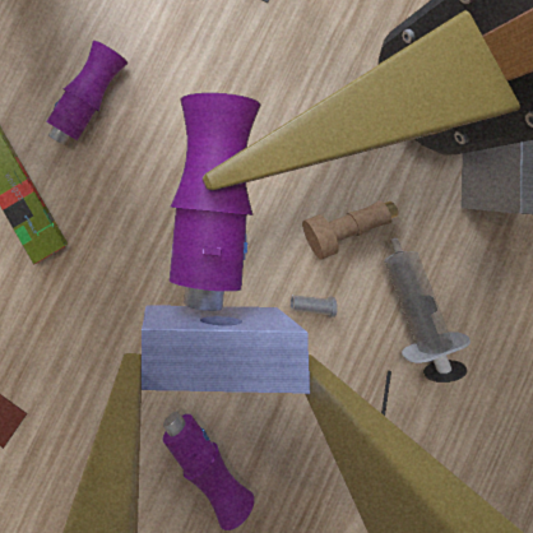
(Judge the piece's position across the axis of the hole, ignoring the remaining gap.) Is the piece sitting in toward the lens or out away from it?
out

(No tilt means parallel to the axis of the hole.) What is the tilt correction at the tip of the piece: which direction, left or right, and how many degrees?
Right, 5°

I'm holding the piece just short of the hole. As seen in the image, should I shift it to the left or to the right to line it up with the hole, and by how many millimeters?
To the right, 5.4 mm
